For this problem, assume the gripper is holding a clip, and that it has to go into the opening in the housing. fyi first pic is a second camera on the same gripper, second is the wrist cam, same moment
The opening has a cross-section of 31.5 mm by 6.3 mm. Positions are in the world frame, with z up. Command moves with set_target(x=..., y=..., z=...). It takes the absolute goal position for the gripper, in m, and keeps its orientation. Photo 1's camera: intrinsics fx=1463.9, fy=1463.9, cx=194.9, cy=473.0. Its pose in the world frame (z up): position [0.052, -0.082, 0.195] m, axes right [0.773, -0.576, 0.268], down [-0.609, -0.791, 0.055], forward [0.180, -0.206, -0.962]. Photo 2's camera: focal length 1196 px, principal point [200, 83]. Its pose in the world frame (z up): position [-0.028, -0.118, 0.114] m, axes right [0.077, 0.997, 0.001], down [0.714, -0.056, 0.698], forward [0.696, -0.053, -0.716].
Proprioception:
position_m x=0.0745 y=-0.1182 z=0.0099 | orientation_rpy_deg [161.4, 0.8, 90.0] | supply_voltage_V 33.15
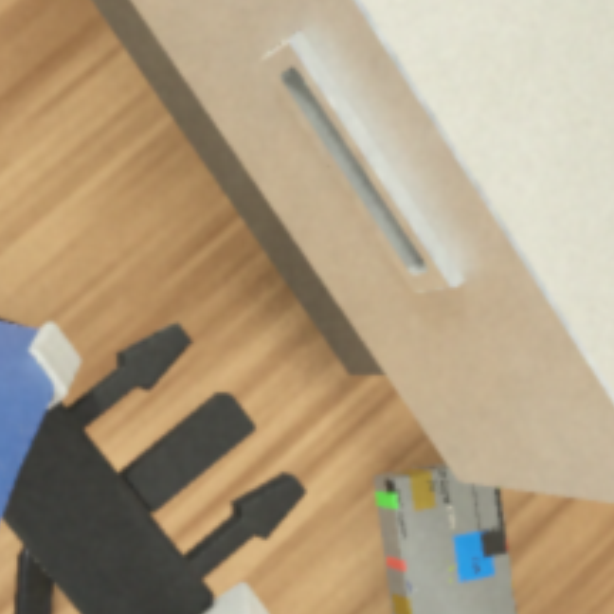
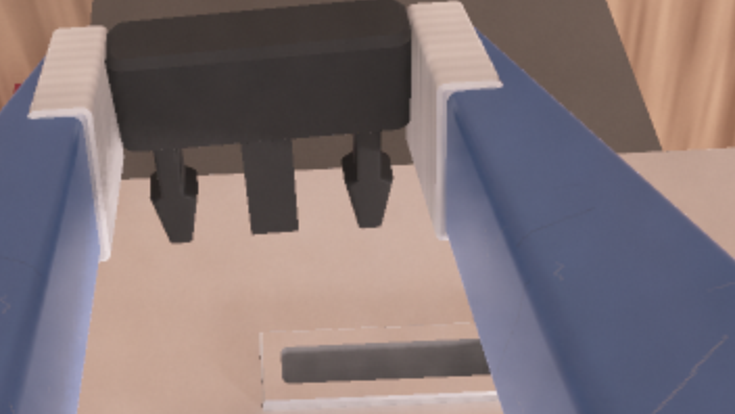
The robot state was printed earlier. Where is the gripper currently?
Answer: x=0.0745 y=-0.1182 z=0.0099
